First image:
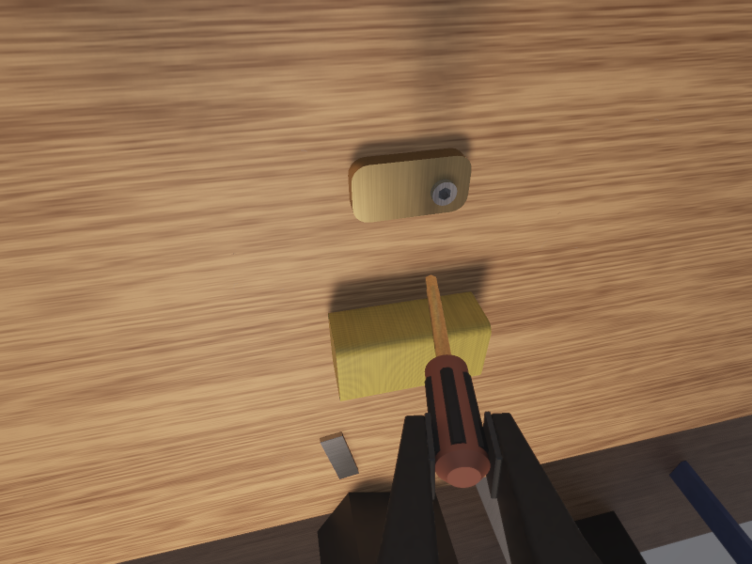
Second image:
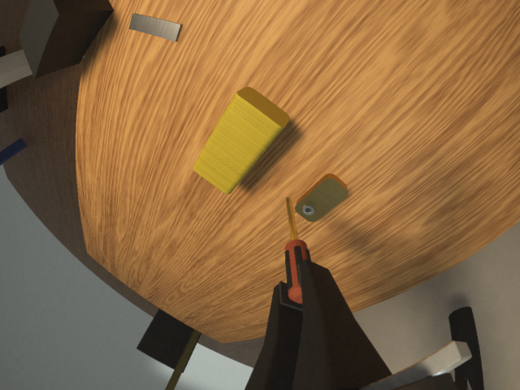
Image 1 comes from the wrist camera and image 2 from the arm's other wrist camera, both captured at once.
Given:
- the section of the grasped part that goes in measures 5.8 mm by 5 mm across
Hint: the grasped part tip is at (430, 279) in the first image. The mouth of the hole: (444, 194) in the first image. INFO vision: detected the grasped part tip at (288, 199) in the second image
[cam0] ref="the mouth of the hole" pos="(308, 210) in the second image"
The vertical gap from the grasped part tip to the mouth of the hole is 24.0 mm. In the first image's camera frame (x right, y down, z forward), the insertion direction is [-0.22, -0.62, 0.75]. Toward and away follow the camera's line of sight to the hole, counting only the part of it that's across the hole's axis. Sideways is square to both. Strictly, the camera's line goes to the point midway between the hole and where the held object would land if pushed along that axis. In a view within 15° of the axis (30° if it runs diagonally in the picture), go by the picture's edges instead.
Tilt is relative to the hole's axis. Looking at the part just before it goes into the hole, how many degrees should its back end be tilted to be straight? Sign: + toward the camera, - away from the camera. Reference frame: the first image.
-14°
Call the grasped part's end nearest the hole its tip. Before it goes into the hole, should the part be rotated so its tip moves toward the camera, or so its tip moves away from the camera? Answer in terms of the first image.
It should be rotated so its tip moves toward the camera.
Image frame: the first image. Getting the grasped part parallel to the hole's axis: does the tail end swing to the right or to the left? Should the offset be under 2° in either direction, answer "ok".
right
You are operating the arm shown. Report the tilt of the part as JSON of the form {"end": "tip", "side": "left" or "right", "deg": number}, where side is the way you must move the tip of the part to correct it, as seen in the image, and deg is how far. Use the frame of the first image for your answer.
{"end": "tip", "side": "left", "deg": 8}
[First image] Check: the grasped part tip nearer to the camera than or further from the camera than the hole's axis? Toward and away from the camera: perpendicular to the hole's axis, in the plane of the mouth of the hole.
further
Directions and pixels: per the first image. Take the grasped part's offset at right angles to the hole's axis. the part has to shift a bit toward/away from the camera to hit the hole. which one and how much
toward, 20.9 mm
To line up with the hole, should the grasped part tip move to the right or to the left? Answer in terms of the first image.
right
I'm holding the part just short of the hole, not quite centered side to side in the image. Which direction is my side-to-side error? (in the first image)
Leftward.
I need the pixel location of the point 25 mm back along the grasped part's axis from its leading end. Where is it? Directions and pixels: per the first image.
(435, 309)
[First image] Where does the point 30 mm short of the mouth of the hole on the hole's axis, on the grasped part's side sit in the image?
(468, 227)
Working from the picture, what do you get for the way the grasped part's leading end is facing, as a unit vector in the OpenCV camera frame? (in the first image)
[0.02, -0.52, 0.86]
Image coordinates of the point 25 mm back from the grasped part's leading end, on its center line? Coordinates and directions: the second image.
(291, 215)
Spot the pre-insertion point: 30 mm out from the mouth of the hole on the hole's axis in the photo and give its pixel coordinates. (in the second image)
(304, 230)
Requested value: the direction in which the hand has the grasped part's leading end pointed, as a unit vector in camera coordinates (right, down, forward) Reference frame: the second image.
[0.02, -0.52, 0.86]
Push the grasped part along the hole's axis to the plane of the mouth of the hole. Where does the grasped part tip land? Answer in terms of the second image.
(292, 185)
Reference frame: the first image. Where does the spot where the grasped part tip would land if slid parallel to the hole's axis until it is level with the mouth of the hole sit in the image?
(416, 251)
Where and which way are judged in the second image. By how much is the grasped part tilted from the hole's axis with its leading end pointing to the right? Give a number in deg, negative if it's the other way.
-14
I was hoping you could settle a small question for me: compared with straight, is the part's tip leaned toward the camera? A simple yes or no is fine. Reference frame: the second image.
No
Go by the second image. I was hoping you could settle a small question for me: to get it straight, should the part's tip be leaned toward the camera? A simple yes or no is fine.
Yes
